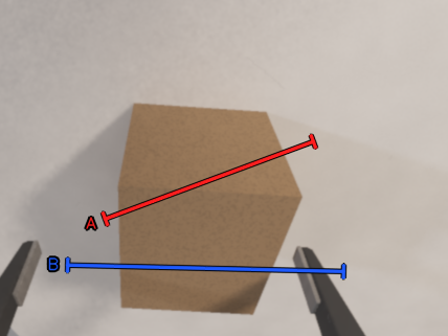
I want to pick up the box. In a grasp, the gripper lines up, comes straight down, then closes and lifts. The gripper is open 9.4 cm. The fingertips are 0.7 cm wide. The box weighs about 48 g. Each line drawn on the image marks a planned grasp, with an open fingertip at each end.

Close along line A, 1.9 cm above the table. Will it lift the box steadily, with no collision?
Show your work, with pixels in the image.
Open fingertips: (105, 218) and (313, 141)
Way in: clear.
The fingers overlap it by 3.2 cm from their tips.
Width at the pads: 6.8 cm
Once gripped, the pads press on it about 30° from head-on.
Weight: about 48 g
Center of mass: (193, 209), 0.7 cm horizontally from the middle of where it's gripped
The pads can hold that.
Answer: Yes.
